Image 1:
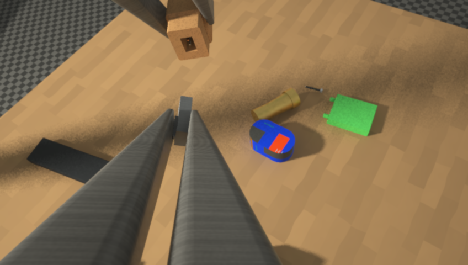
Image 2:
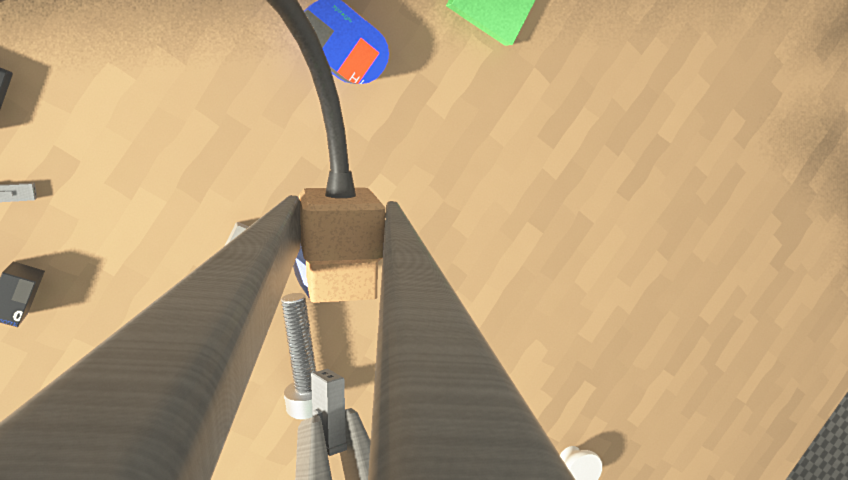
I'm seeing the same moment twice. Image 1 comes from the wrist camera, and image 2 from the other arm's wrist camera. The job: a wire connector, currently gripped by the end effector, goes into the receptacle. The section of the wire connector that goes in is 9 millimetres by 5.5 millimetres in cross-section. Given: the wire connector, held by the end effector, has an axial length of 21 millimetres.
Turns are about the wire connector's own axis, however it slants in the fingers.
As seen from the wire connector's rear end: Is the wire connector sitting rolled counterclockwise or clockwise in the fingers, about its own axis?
Clockwise
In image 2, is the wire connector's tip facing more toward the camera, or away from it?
Toward
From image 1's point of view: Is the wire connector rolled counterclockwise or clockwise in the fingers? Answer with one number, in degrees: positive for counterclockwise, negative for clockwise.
-8
